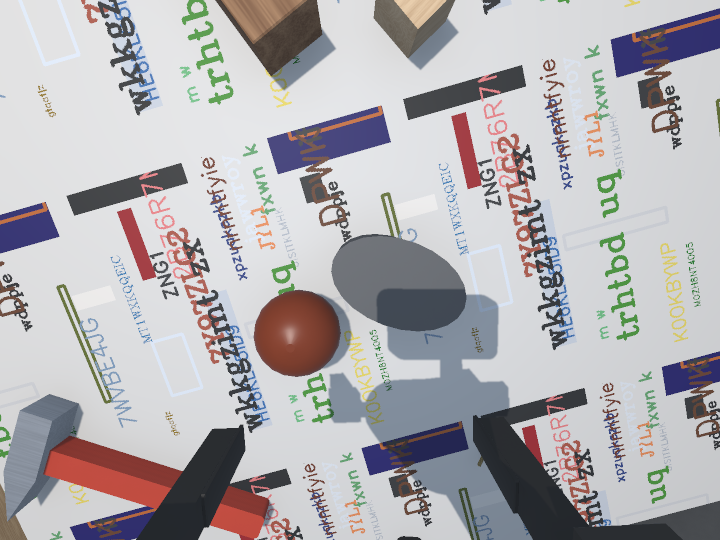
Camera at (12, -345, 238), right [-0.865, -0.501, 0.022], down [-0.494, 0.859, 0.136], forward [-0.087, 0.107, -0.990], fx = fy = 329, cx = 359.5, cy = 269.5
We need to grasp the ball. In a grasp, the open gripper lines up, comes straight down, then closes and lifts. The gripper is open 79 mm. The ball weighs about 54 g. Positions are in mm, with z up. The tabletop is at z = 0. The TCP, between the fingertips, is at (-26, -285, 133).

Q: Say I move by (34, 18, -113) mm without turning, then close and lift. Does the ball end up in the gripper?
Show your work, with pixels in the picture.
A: Open fingertips: (241, 329) and (357, 325)
Their height above the table: 20 mm
Way in: clear.
The fingers overlap it by 36 mm from their tips.
Width at the pads: 55 mm
Once gripped, the pads press on it head-on.
Weight: about 54 g
Center of mass: (298, 332), 1 mm horizontally from the middle of where it's gripped
The pads can hold that.
Answer: Yes
